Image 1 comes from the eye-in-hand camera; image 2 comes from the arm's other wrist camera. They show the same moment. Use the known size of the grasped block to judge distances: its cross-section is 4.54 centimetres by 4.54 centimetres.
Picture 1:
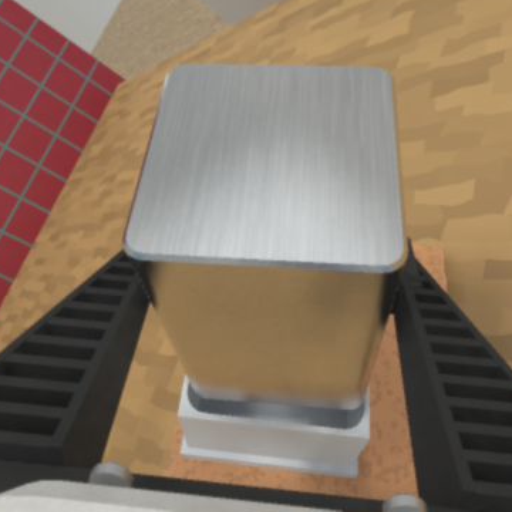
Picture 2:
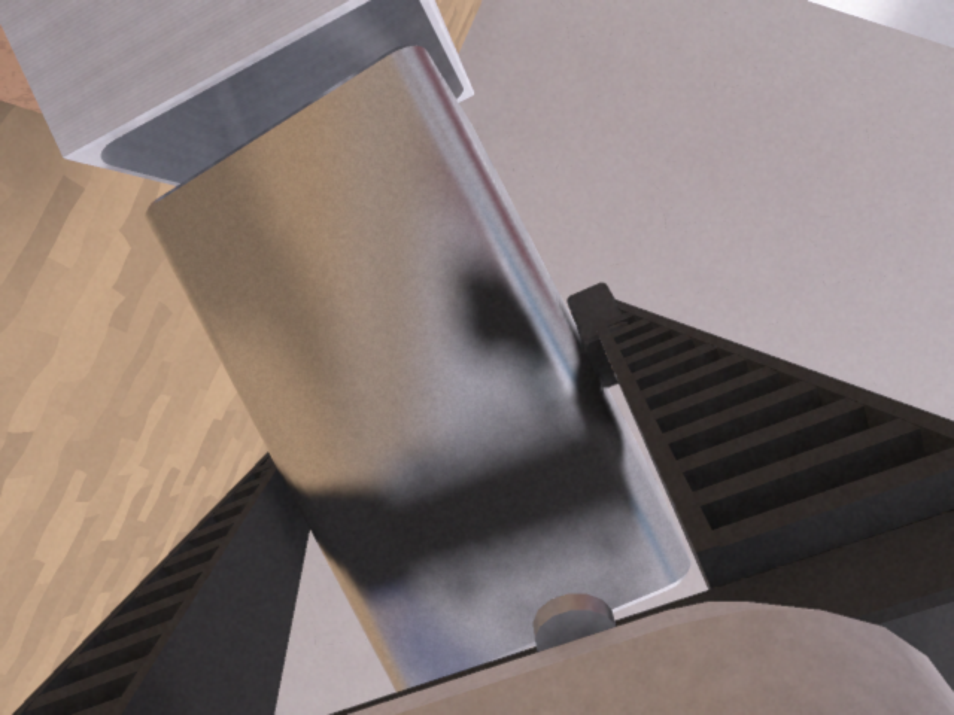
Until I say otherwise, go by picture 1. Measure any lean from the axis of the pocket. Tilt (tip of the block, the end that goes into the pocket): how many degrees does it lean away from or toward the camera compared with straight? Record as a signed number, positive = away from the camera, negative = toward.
1.8°
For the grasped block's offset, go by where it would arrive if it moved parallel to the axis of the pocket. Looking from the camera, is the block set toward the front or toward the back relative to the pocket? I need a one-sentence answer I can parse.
It is set toward the back.
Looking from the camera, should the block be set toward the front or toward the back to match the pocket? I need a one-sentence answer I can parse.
It should be set toward the front.
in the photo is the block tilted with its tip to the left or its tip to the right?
right
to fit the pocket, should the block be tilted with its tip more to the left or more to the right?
left
